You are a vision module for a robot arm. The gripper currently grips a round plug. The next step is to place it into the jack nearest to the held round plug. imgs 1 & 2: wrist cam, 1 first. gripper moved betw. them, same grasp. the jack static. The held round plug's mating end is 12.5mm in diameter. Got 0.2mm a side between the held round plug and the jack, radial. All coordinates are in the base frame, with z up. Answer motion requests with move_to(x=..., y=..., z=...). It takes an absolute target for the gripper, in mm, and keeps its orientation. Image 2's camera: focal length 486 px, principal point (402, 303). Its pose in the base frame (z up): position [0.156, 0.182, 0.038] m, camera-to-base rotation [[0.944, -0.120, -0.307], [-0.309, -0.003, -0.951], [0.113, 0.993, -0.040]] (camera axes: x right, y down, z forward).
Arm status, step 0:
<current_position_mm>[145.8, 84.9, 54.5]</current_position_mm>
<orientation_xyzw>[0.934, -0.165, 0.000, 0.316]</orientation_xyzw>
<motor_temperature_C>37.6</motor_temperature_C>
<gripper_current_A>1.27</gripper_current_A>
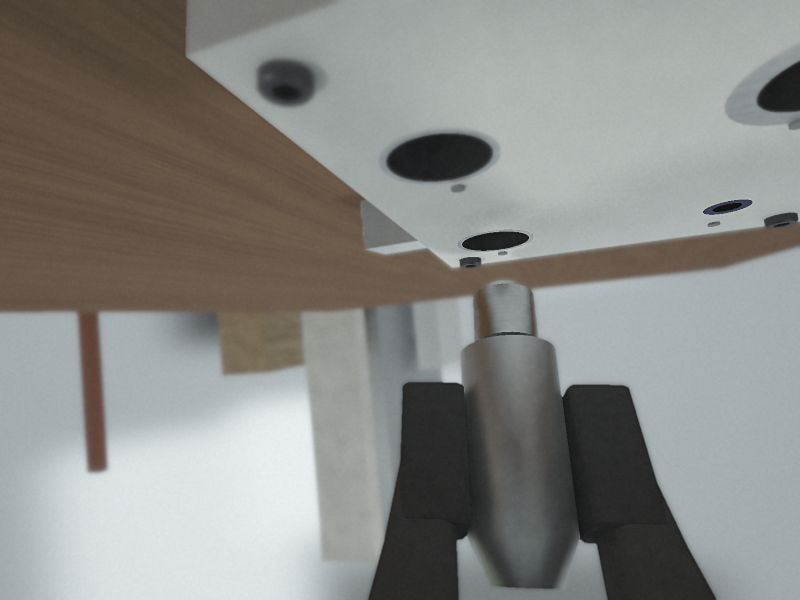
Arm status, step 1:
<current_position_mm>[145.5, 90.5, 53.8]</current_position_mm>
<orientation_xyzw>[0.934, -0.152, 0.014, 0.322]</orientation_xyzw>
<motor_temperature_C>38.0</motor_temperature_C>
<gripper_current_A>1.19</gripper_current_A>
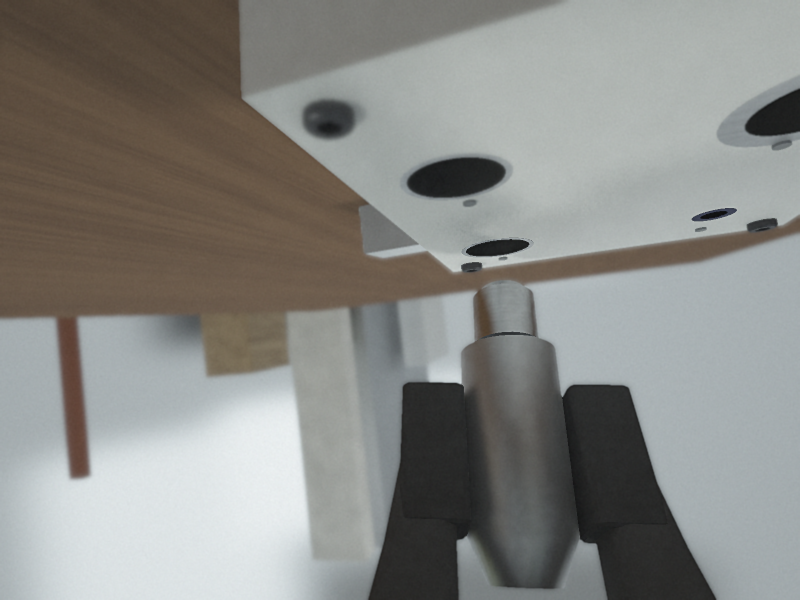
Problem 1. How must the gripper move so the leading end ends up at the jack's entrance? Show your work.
Now at [145.5, 90.5, 53.8]
Move by [0.2, 2.1, -8.6]
x: 145.5 + 0.2 = 145.7
y: 90.5 + 2.1 = 92.6
z: 53.8 - 8.6 = 45.2
So: move_to(x=145.7, y=92.6, z=45.2)
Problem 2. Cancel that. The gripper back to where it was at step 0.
move_to(x=145.8, y=84.9, z=54.5)
